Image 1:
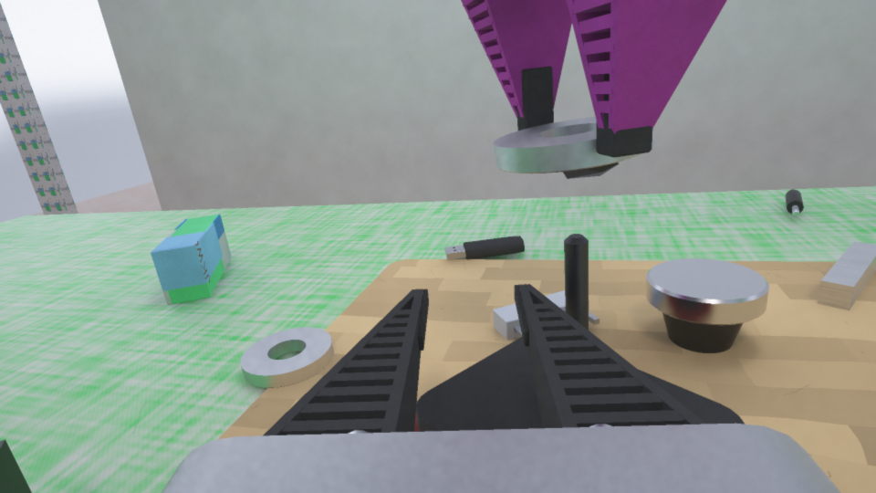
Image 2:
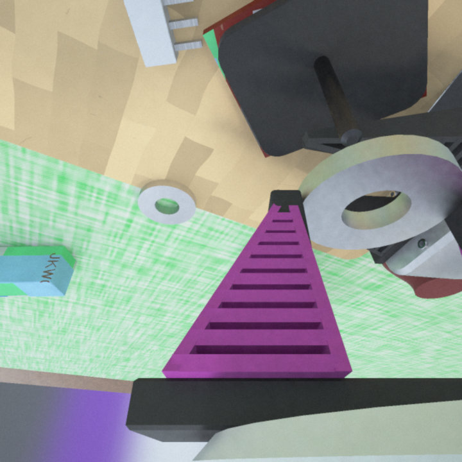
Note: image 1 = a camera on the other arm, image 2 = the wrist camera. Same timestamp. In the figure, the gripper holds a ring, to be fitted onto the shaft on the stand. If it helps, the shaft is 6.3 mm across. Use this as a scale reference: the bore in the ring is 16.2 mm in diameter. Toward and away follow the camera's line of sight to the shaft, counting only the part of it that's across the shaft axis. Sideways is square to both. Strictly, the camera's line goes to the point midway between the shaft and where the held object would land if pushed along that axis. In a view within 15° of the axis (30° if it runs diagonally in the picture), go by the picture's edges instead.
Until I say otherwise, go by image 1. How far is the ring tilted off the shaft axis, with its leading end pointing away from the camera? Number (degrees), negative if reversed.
1
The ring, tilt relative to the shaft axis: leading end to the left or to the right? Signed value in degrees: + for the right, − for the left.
4
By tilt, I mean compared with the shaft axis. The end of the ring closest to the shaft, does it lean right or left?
It leans right.
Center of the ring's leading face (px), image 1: [571, 154]
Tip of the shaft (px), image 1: [576, 235]
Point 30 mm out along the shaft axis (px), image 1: [574, 120]
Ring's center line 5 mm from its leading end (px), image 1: [569, 134]
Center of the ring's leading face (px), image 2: [369, 193]
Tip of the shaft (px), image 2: [352, 140]
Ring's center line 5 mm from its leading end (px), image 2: [374, 208]
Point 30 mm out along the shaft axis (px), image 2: [383, 216]
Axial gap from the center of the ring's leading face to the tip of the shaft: 22 mm
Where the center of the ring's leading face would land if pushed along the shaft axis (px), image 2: [349, 142]
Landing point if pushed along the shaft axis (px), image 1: [572, 235]
